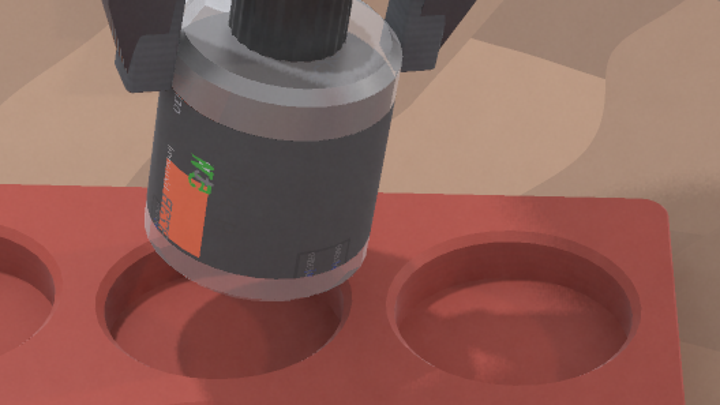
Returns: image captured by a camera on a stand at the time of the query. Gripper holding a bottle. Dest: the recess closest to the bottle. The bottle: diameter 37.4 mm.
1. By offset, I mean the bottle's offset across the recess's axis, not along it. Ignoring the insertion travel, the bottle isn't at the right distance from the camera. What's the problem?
It's too far from the camera.
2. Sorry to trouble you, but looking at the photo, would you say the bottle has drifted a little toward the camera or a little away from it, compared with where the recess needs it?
away
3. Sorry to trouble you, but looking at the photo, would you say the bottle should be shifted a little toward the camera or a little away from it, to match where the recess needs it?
toward
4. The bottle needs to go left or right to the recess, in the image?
Left
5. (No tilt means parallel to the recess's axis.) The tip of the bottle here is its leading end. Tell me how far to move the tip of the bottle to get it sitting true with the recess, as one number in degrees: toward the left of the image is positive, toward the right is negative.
-9°
